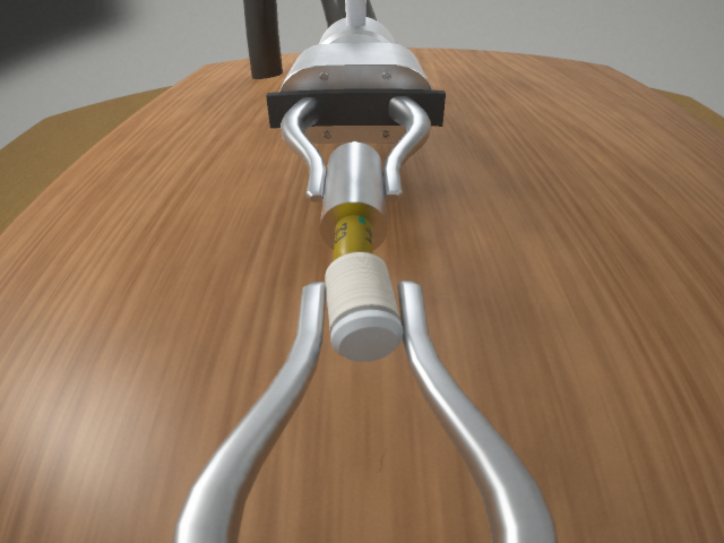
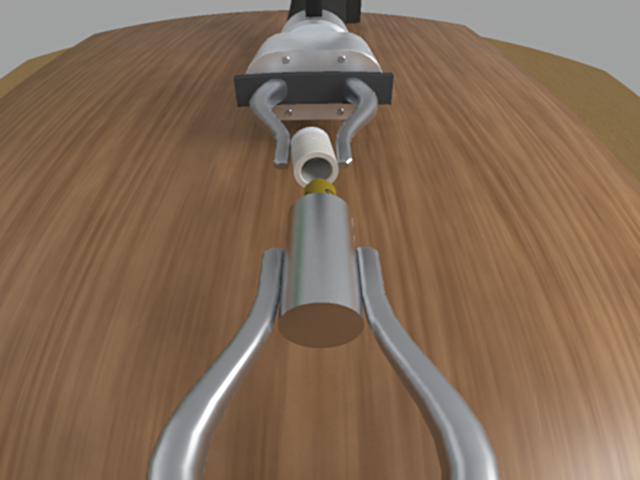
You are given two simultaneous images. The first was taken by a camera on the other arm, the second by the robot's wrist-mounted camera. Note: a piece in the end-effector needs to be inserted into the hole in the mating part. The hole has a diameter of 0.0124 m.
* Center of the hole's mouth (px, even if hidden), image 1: (356, 276)
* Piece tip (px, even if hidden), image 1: (353, 266)
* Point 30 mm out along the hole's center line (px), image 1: (346, 214)
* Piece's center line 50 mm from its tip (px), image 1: (354, 180)
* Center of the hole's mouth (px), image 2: (316, 171)
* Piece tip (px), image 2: (319, 189)
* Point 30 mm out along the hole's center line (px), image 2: (327, 220)
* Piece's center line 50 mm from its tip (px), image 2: (320, 293)
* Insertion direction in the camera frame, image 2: [-0.13, -0.69, 0.71]
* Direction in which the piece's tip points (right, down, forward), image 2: [-0.01, -0.69, 0.72]
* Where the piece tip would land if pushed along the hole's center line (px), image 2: (317, 178)
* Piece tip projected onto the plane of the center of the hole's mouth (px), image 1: (356, 284)
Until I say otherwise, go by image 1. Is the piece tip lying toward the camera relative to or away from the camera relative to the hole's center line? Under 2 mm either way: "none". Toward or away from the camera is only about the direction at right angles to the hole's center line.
Away
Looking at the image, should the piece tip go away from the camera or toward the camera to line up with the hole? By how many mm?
Toward, 3.1 mm
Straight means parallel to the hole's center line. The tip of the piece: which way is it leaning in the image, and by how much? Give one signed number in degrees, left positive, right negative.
7°
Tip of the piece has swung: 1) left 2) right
1
